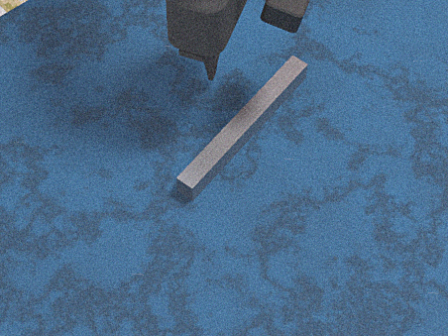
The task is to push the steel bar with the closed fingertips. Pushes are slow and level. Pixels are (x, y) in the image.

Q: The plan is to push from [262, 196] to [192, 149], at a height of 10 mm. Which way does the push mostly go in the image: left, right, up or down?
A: left

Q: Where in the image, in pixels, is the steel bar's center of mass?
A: [244, 125]

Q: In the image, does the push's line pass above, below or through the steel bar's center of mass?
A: Below it

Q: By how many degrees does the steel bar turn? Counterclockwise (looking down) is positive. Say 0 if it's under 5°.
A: -20
